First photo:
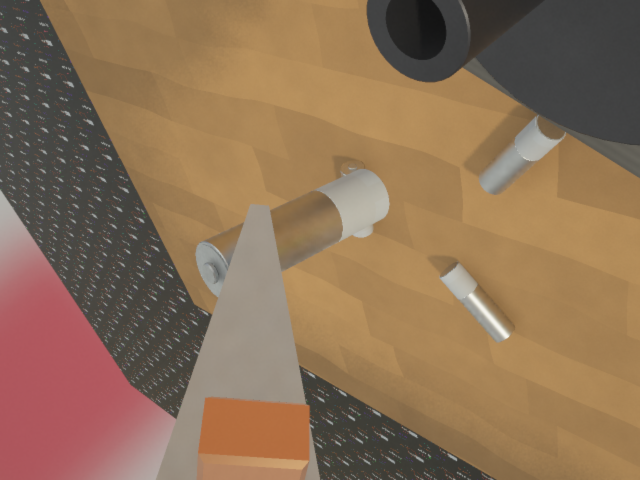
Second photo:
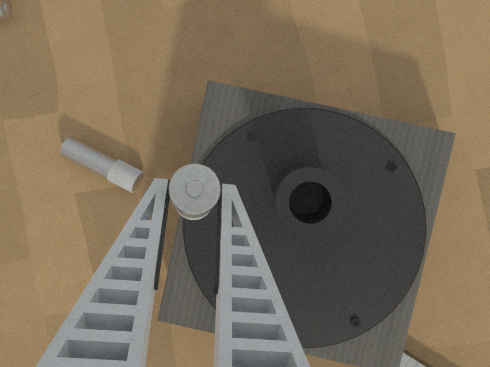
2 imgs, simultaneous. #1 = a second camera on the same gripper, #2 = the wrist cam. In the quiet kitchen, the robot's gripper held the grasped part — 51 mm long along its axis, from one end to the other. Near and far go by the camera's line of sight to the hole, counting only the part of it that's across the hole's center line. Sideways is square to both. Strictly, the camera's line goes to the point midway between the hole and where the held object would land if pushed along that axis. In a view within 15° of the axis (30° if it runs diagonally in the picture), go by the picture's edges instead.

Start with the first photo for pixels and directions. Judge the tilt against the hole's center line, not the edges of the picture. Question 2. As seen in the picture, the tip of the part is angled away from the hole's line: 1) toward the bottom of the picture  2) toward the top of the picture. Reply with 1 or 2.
1
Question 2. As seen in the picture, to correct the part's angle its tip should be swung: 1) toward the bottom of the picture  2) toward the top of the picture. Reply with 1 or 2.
2
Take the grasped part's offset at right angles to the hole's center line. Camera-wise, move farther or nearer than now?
Nearer
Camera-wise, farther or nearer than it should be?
Farther
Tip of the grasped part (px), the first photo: (370, 194)
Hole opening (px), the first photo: (415, 26)
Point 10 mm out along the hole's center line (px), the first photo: (389, 44)
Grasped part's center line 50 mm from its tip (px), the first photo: (213, 271)
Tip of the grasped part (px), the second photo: (193, 200)
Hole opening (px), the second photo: (310, 202)
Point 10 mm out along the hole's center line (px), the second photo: (312, 205)
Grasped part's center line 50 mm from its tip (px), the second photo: (194, 188)
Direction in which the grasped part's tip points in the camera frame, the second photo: [-0.10, 0.09, 0.99]
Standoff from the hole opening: 12.0 mm
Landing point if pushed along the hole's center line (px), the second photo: (197, 197)
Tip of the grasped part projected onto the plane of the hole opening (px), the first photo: (396, 171)
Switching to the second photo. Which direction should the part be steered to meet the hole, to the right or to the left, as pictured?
It should be steered to the right.
